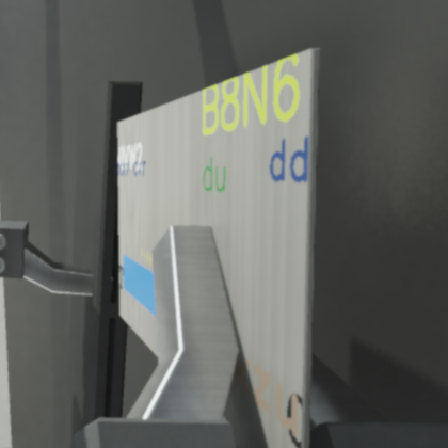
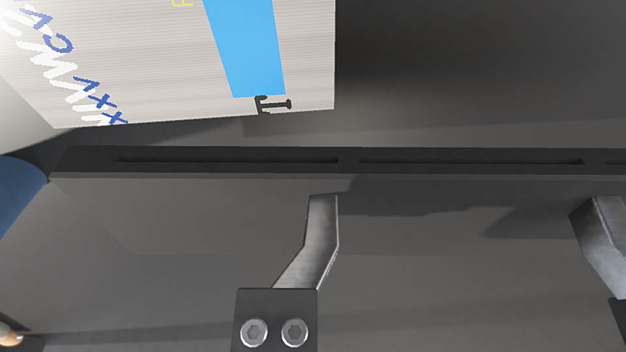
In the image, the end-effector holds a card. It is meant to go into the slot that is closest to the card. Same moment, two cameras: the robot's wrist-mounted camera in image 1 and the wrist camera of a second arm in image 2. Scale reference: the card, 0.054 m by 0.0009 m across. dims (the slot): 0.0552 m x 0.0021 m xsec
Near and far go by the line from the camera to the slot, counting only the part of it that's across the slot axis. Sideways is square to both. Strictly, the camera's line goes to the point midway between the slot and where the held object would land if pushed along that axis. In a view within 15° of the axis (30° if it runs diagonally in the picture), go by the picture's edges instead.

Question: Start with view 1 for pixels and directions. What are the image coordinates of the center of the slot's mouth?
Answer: (118,218)

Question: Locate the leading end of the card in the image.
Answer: (120,220)

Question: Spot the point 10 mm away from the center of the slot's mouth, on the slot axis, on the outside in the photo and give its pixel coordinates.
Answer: (127,223)

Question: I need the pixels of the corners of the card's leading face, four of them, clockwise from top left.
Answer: (117,127), (121,127), (123,310), (119,310)

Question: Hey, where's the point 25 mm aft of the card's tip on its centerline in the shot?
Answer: (147,230)

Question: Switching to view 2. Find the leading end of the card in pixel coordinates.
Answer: (194,117)

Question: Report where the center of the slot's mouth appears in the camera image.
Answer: (226,159)

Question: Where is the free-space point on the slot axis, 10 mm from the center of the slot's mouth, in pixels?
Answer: (216,130)

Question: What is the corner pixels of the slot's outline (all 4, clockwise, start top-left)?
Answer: (116,155), (337,156), (337,163), (113,162)

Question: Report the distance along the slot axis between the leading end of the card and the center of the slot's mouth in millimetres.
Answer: 17.3 mm

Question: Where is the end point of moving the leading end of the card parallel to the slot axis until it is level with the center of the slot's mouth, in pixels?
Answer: (215,172)

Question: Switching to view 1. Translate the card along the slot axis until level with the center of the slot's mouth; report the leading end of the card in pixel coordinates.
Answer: (105,212)

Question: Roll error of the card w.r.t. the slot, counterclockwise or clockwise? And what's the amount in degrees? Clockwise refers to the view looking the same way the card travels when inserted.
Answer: 3 degrees counterclockwise

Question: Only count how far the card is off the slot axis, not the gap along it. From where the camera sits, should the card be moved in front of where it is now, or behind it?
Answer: behind

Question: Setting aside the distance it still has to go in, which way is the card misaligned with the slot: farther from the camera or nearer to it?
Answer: Nearer

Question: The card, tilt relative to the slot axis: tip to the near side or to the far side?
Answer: far side

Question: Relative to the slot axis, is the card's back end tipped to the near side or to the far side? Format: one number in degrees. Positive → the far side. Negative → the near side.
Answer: -2

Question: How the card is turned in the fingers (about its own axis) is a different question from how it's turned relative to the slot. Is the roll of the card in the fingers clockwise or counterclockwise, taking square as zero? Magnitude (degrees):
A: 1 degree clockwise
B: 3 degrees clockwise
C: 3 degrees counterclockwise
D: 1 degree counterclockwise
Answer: C

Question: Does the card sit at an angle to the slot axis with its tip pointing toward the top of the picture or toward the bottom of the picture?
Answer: down

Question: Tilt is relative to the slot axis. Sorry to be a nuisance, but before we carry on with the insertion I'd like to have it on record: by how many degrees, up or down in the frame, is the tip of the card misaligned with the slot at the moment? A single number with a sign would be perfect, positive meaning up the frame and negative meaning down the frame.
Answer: -2°

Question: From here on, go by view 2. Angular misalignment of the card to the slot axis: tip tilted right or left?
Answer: right

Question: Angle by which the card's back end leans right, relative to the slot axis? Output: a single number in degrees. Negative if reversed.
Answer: -3
